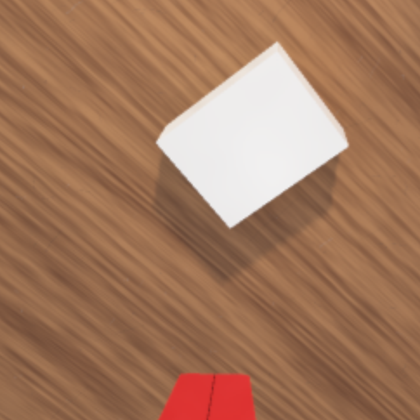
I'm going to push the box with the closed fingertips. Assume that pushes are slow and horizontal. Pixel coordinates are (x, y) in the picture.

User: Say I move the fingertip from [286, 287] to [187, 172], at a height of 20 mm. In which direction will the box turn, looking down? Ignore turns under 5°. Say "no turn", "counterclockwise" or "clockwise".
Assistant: clockwise
